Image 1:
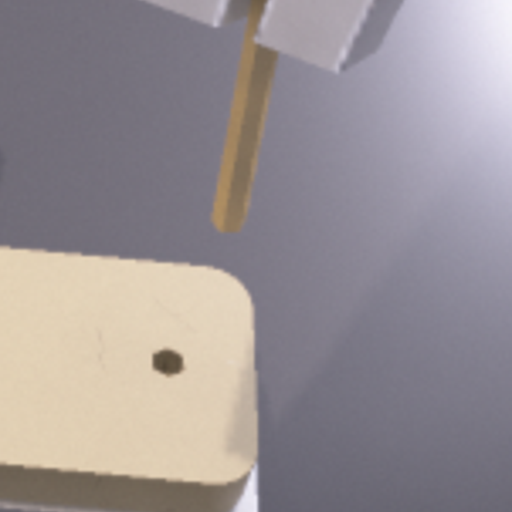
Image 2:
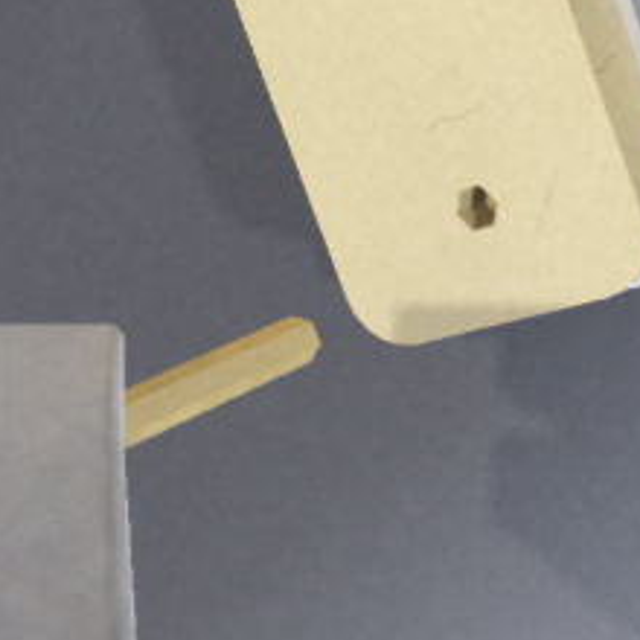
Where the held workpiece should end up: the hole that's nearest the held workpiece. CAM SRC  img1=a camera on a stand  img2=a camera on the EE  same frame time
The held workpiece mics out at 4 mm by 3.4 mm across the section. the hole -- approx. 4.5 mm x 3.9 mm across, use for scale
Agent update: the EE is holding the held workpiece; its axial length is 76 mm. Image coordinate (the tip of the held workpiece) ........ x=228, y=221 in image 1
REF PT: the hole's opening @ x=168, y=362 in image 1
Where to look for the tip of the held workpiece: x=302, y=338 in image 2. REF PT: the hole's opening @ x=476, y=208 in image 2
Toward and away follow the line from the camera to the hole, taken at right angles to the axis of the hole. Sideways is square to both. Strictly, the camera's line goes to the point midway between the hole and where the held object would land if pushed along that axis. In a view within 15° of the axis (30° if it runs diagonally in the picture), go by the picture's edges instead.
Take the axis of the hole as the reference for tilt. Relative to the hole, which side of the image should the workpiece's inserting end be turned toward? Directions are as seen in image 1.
Left
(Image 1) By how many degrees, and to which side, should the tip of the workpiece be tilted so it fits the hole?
4° to the left
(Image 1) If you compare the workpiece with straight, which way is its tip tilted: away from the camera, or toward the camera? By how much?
Away from the camera, 2 degrees
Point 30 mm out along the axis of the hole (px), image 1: x=211, y=214
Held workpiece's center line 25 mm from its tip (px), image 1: x=254, y=82
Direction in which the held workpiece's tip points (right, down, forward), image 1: [0.03, 0.62, 0.78]
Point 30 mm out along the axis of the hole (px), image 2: x=292, y=316
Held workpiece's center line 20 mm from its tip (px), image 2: x=146, y=409
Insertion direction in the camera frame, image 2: [0.59, -0.36, 0.72]
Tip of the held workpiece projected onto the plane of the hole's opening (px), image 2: x=481, y=230
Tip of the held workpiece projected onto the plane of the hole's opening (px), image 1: x=184, y=366
